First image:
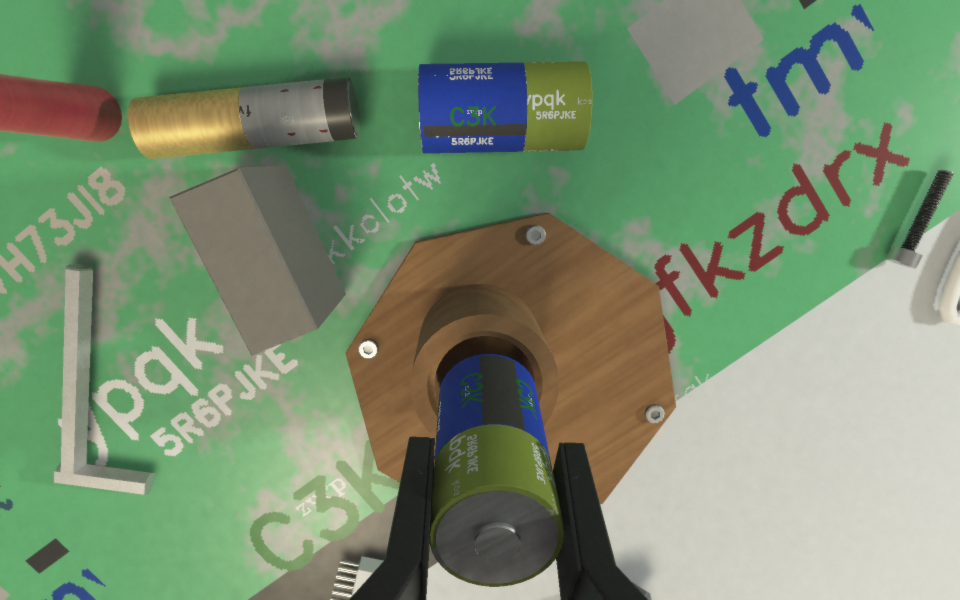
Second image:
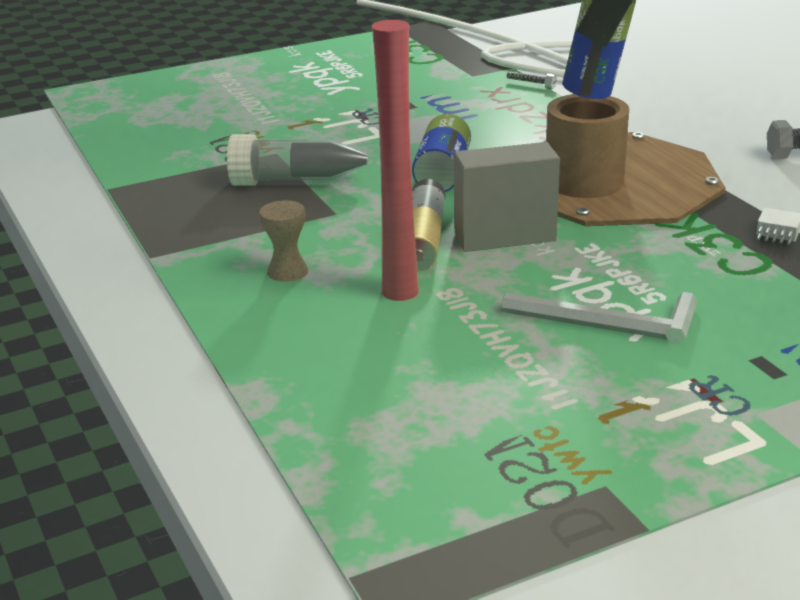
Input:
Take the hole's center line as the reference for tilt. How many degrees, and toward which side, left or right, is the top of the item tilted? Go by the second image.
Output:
11 degrees, right

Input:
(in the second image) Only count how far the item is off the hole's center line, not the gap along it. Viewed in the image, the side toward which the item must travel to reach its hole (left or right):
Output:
Right
